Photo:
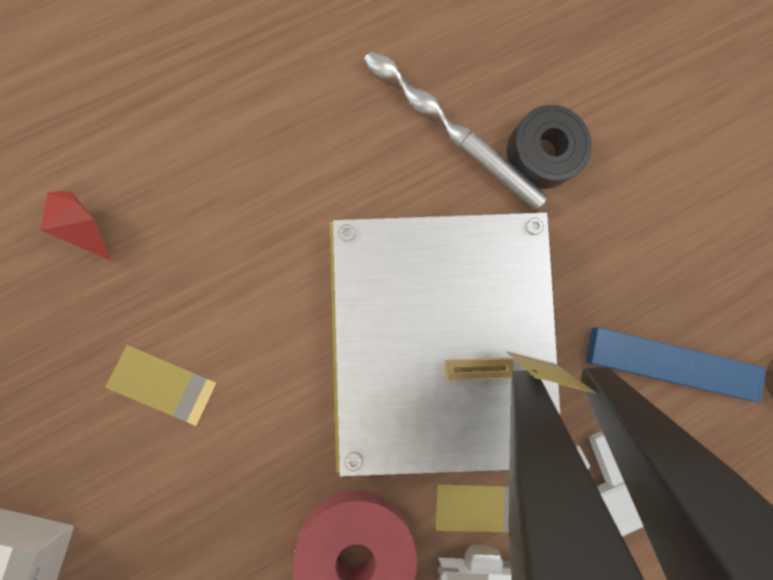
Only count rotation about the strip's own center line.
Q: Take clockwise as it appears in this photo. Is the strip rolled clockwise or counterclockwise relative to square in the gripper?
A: Clockwise

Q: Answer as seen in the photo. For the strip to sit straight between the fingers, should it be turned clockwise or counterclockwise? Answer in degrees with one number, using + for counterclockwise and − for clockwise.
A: 17

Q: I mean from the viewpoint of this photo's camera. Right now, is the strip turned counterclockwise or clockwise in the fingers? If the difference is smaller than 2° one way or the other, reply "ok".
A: Clockwise
